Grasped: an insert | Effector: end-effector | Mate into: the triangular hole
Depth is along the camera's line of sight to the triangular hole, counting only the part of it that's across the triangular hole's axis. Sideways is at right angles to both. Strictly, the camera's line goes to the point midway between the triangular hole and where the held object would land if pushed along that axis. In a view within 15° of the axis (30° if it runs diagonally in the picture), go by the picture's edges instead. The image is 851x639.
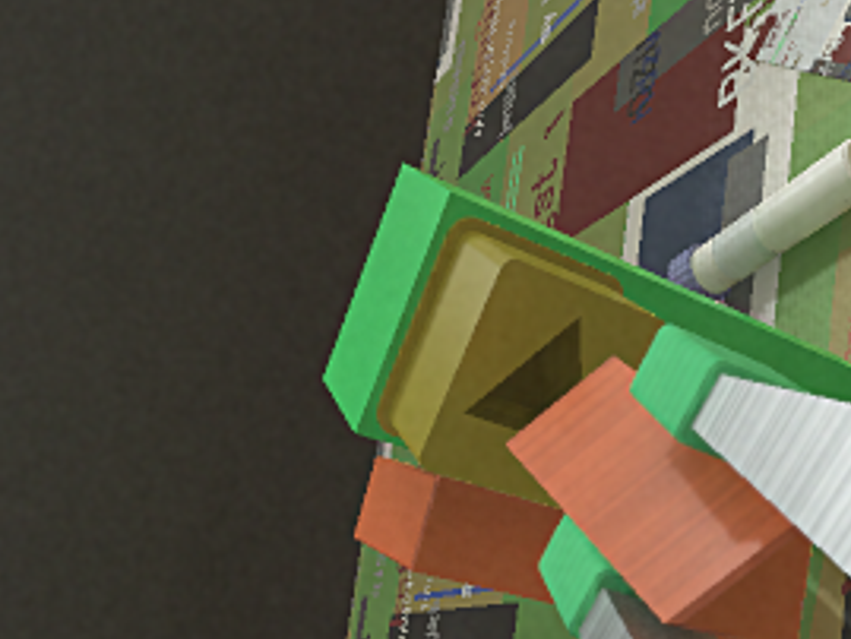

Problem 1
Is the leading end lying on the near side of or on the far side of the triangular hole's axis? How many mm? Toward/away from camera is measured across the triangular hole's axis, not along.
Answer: Near side, 0.8 mm

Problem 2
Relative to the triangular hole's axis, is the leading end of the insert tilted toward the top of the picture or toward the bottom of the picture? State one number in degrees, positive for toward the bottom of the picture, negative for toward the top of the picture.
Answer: 0

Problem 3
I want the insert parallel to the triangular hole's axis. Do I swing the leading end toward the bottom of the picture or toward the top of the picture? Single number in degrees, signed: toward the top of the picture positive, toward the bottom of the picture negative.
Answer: 0

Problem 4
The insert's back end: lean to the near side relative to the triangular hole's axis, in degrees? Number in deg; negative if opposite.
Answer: 0

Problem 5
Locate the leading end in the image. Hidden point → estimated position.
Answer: (575, 425)

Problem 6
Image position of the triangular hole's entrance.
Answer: (542, 395)

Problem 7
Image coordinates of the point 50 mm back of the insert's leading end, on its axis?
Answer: (760, 596)

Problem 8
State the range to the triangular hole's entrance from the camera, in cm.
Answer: 16.3 cm

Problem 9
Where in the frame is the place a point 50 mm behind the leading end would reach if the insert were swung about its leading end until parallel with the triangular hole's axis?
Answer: (760, 596)

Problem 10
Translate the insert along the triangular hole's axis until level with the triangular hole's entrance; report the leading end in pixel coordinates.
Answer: (539, 392)
